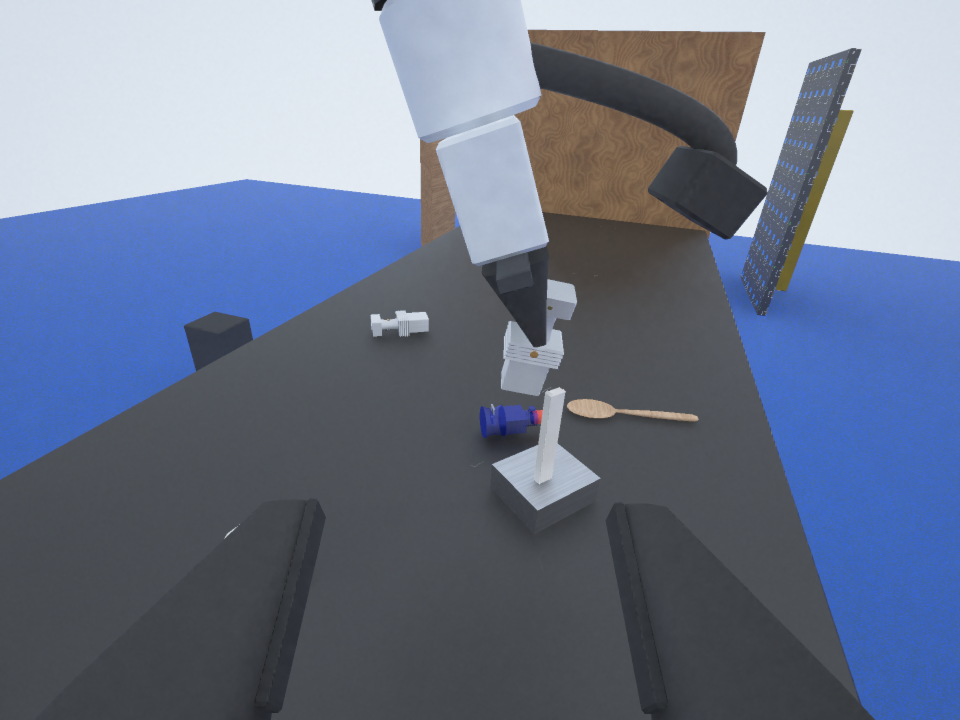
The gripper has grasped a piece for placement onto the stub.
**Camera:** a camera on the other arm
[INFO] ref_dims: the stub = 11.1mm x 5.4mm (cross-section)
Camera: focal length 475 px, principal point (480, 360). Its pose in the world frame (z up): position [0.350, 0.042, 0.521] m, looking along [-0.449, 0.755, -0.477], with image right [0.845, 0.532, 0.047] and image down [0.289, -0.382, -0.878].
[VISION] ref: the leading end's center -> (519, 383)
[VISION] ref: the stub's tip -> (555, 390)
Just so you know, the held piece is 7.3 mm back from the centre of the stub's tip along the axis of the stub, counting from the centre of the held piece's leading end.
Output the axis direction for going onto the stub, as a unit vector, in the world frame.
[0.00, 0.00, -1.00]
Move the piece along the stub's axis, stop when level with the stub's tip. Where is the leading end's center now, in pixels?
(518, 394)
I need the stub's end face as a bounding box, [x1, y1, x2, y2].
[546, 386, 564, 394]
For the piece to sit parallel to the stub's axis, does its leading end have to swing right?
yes
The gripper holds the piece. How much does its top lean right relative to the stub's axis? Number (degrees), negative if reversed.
10
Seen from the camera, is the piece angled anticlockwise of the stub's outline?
No
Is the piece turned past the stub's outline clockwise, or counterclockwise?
clockwise
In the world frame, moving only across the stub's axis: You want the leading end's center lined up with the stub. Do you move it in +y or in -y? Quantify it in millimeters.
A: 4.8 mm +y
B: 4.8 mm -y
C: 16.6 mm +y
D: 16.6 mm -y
C
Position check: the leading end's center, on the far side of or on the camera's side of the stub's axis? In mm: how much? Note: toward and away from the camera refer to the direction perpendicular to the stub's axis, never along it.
camera's side, 9.6 mm
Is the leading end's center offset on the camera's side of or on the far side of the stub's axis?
camera's side
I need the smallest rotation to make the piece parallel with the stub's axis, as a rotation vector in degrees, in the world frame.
[-5, -13, 0]
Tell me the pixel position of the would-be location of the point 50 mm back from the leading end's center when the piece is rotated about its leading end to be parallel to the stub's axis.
(528, 299)
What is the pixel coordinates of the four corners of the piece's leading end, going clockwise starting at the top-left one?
(501, 370), (538, 377), (539, 396), (500, 389)
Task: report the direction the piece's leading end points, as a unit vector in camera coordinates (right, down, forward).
[-0.19, 0.75, 0.63]
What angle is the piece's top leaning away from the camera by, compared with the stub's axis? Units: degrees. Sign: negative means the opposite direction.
-10
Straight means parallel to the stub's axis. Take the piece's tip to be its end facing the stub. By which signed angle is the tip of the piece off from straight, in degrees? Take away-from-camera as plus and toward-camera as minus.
+10°
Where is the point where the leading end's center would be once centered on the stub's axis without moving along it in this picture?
(557, 379)
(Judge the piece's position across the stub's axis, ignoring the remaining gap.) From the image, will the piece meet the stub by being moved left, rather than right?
No
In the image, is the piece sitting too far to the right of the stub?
No
